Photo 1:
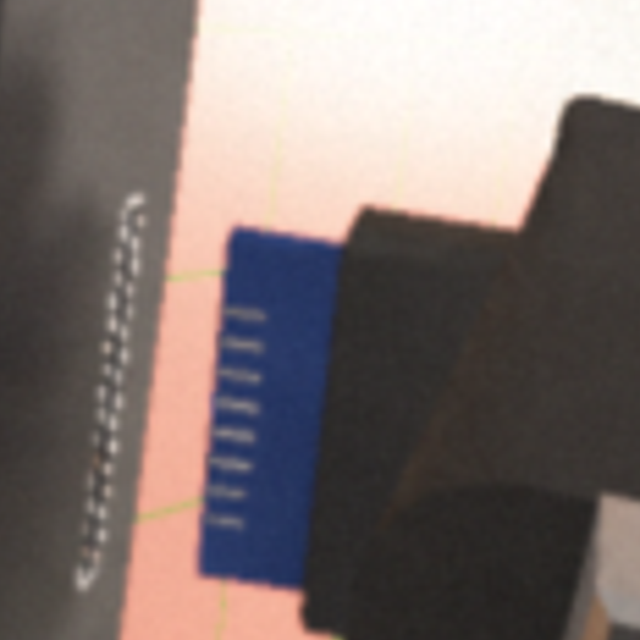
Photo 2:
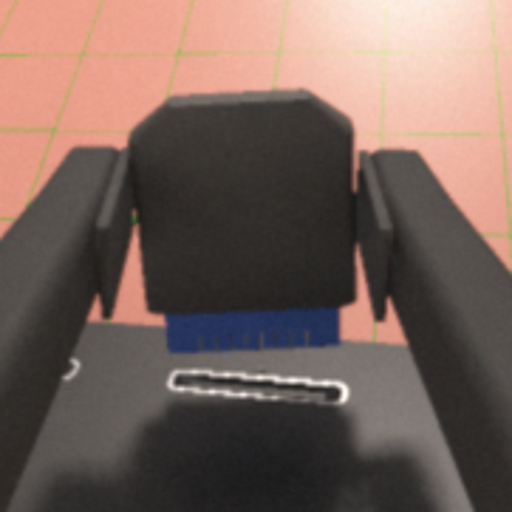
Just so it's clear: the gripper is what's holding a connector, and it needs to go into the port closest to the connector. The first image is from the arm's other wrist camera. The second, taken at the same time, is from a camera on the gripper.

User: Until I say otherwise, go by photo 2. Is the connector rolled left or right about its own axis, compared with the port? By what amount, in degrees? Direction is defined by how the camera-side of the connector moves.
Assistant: 11° right
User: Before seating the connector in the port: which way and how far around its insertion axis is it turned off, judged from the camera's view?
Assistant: counterclockwise 11°
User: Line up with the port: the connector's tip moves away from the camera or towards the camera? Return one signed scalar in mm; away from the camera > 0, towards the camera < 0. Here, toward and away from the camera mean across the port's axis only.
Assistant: -1.1
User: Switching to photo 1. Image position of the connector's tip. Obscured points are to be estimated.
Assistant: (214, 405)
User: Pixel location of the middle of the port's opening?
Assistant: (110, 393)
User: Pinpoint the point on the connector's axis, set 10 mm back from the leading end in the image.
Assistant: (327, 423)
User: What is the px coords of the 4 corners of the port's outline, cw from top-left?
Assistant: (126, 206), (140, 199), (95, 568), (80, 586)
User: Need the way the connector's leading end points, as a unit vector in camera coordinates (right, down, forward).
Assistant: [-0.99, -0.16, 0.02]
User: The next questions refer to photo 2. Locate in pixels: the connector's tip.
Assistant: (254, 344)
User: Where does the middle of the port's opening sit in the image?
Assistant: (256, 386)
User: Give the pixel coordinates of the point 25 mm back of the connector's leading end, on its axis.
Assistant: (246, 227)
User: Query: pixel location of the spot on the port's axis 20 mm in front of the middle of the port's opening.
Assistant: (250, 296)
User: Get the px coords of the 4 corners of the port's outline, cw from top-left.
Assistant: (176, 371), (344, 386), (342, 402), (169, 387)
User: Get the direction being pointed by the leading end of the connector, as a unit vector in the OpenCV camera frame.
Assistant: [0.06, 0.94, 0.33]
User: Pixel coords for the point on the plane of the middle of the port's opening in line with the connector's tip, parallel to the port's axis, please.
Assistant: (256, 382)
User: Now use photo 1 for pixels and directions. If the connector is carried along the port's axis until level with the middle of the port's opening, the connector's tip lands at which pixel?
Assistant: (113, 389)
